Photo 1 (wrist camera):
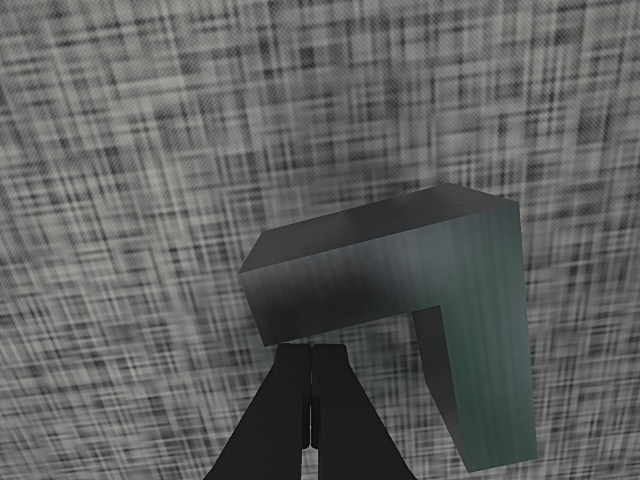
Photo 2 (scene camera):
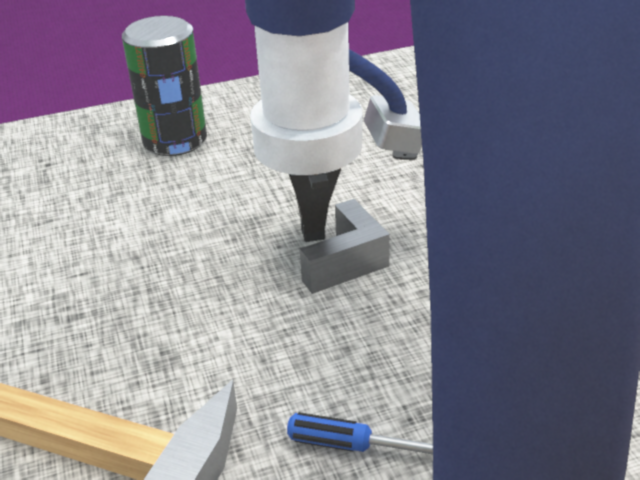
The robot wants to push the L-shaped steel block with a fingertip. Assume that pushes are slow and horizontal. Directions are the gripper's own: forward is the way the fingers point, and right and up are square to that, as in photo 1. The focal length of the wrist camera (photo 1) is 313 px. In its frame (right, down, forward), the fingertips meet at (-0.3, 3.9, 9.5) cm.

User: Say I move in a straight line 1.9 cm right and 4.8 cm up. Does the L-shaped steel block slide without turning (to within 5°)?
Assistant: No
